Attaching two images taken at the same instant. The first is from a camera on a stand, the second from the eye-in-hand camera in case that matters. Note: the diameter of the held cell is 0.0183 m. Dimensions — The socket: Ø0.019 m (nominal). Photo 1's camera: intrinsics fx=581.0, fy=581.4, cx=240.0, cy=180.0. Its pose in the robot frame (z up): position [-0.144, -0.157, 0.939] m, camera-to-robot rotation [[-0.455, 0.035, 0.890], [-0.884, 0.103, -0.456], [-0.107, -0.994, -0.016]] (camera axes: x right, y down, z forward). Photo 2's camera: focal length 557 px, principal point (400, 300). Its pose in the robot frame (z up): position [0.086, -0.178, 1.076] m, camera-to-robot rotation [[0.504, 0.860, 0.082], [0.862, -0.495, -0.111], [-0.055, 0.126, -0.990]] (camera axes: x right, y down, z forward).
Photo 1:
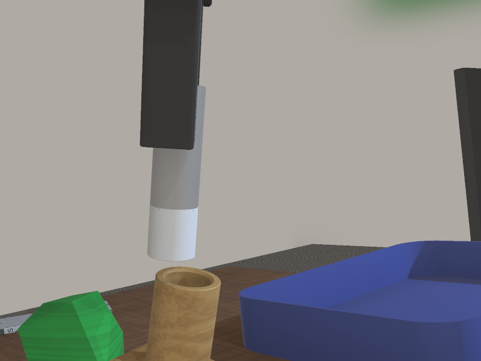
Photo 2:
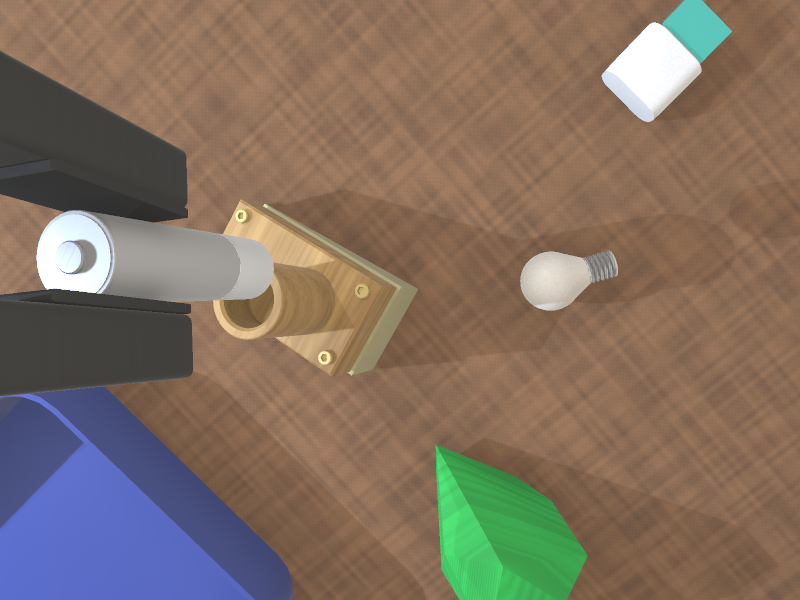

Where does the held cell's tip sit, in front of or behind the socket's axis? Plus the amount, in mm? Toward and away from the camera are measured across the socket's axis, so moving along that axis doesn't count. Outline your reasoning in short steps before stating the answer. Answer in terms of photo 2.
Photo 2: tip at (246, 269), socket at (246, 299)
Photo 1: tip at (171, 255), socket at (188, 277)
Let g be the gap along the axis, d the offset away from photo 2's camera, and s the offset downward in photo 2
s ≈ -9.5 mm
In photo 2 it looks 0.3 mm out along the axis: 0.55 g + 0.84 d + 0.04 s = 0.3
In photo 1 it looks 7.5 mm out along the axis: 0.94 g - 0.05 d + 0.33 s = 7.5
Solving: g = 11.0 mm, d = -6.4 mm
So: in front, 6.4 mm
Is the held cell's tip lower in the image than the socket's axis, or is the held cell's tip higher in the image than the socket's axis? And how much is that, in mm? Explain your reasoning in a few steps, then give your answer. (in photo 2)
Tip at (246, 269), socket at (246, 299)
Gap along the axis ≈ 11.0 mm
Pushed straight in, it lands at (266, 271)
Its miss has a component of 29.2 px toward the top of the picture
Scale that way ≈ 3.09 px/mm
Offset = 29.2 / 3.09 = 9.4 mm
So: higher, 9.4 mm
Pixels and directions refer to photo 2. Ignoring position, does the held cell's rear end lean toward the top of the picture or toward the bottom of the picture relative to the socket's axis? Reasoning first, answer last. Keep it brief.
Tip at (246, 269)
50 mm back along its center line: (129, 261)
If it were straight, that would be at (117, 252)
The difference has a component of 8.0 px toward the bottom of the picture
At about 4.6 px/mm, that's 8.0 / 4.6 = 1.7 mm
Its rear end leans asin(1.7 / 50) = 2° that way, so its tip points toward the top of the picture
So: down
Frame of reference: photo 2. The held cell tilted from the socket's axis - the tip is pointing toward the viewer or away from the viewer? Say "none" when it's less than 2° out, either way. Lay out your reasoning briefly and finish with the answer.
If it were straight, the held cell would be seen about 33° from end-on
It's seen about 29° from end-on
Its rear end leans 33 - 29 = 4° toward the viewer, so its tip points away from the viewer
So: away
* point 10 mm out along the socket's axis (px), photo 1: (191, 253)
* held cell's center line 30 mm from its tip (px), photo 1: (175, 178)
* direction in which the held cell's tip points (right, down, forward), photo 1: [-0.07, 0.99, 0.13]
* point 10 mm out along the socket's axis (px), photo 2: (228, 298)
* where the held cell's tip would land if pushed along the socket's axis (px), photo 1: (167, 282)
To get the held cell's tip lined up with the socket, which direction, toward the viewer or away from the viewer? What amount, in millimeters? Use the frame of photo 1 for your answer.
away, 8.2 mm
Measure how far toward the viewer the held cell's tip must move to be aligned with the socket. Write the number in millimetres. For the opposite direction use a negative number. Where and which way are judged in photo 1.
-8.2
